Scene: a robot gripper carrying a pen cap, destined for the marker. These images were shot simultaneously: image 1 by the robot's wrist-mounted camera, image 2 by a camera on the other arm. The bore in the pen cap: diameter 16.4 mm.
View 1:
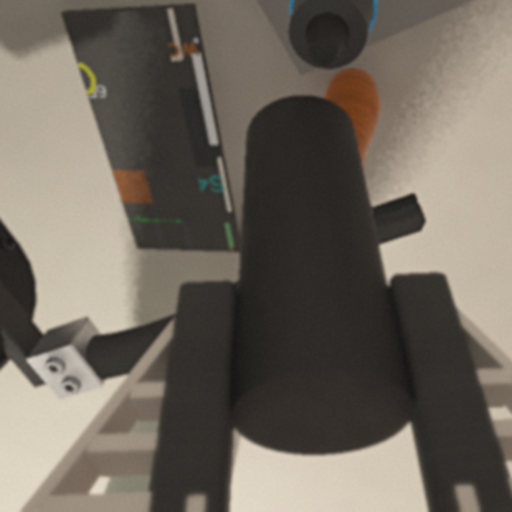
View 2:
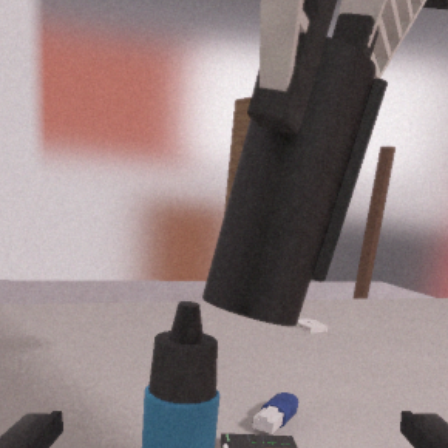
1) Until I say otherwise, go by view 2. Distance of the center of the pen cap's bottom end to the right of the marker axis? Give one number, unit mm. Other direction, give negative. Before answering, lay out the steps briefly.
Leading end at [249, 311], marker at [189, 303]
Gap along the axis ≈ 2.0 mm
Pushed straight on, it lands at [248, 321]
Its miss has a component of 60.3 px to the right
Scale that way ≈ 4.86 px/mm
Offset = 60.3 / 4.86 = 12.4 mm
=> 12.4

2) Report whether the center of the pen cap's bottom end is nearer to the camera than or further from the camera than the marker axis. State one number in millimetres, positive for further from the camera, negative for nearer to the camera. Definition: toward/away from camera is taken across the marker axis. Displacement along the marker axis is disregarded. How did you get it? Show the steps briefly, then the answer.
View 2: leading end at [249, 311], marker at [189, 303]
View 1: leading end at [300, 138], marker at [323, 51]
Let g be the gap along the axis, d the offset away from view 2's camera, and s the offset to the right in view 2
s ≈ 12.4 mm
In view 2 it looks -0.6 mm out along the axis: 0.97 g + 0.23 d - 0.01 s = -0.6
In view 1 it looks -0.8 mm across the axis (right is positive): 0.8 d + 0.6 s = -0.8
Solving: g = 2.0 mm, d = -10.3 mm
=> -10.3

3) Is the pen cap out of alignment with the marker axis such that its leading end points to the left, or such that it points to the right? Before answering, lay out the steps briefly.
Leading end at [249, 311]
30 mm back along its center line: [295, 154]
If it were straight, that would be at [268, 146]
The difference has a component of 29.4 px to the right
At about 5.55 px/mm, that's 29.4 / 5.55 = 5.3 mm
Its rear end leans asin(5.3 / 30) = 10° that way, so its leading end points to the left
=> left
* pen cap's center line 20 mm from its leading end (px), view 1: [307, 226]
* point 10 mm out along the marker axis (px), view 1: [317, 79]
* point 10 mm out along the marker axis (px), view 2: [192, 257]
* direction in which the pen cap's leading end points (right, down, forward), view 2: [-0.27, 0.94, 0.21]
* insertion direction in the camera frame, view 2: [-0.10, 0.94, 0.32]
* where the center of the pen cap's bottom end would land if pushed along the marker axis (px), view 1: [301, 132]

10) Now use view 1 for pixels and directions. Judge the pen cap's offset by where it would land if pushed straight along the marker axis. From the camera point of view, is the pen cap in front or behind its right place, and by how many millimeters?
Behind, 16.1 mm
